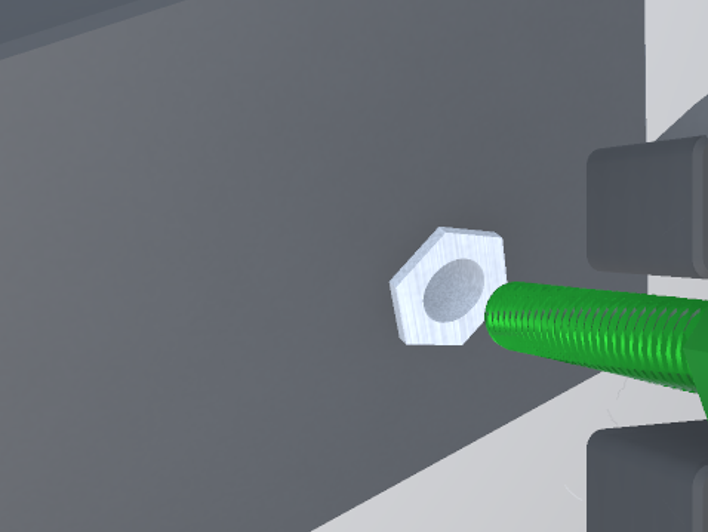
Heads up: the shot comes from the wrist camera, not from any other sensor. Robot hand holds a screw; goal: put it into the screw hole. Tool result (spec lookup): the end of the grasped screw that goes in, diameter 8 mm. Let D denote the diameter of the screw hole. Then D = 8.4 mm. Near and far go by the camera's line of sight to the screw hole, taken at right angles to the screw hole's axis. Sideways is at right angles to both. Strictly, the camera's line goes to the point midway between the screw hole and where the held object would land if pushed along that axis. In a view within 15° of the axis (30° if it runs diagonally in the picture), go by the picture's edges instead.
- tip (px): (513, 315)
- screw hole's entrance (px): (454, 291)
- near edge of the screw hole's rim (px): (434, 274)
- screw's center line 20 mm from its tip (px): (613, 331)
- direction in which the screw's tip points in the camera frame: [-0.39, 0.00, 0.92]
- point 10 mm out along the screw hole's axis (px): (503, 334)
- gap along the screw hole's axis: 5.8 mm
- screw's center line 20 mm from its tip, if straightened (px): (630, 414)
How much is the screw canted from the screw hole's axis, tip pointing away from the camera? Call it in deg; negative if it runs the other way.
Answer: 24
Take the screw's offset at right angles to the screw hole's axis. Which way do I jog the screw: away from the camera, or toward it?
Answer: toward
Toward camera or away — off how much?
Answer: 4.0 mm away from the camera.
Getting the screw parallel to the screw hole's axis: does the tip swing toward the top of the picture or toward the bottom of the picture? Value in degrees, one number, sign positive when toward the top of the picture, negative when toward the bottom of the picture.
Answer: 14
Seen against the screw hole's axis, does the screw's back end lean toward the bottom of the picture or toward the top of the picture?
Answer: up
